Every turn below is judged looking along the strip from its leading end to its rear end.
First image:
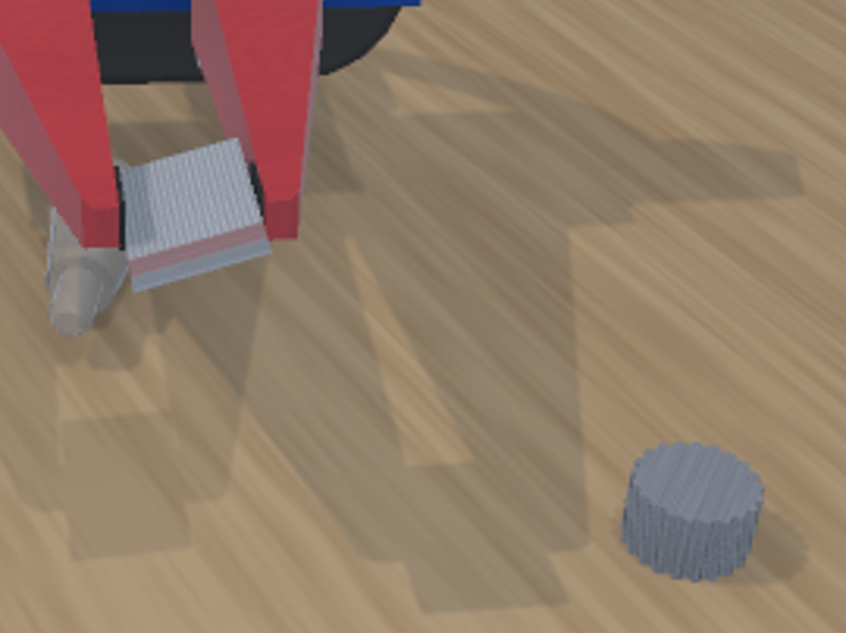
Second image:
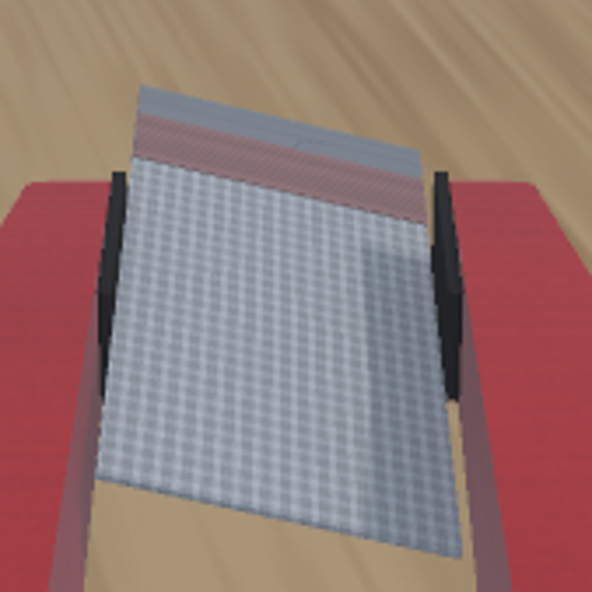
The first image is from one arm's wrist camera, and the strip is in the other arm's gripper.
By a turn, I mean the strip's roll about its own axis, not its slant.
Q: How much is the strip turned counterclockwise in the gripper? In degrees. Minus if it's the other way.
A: 15
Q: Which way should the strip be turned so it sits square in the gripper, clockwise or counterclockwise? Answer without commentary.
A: clockwise
